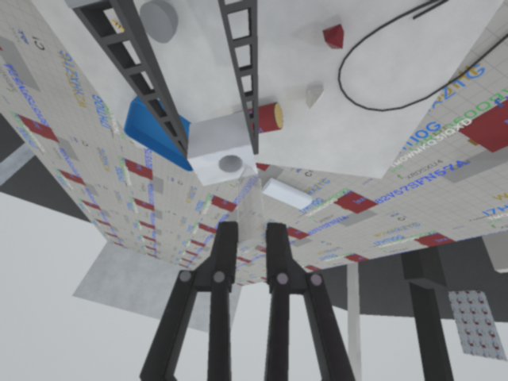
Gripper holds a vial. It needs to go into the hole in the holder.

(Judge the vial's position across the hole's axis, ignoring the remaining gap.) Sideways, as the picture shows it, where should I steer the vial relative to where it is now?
Further left
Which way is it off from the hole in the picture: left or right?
Right
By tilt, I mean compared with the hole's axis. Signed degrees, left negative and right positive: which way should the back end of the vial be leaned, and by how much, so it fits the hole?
+5°
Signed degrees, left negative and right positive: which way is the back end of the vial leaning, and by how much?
-5°
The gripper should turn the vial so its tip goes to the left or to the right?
So the tip goes to the left.
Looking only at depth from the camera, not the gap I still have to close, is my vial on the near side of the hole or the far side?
It's on the far side.
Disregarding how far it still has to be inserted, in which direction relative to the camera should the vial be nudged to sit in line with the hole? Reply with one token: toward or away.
toward
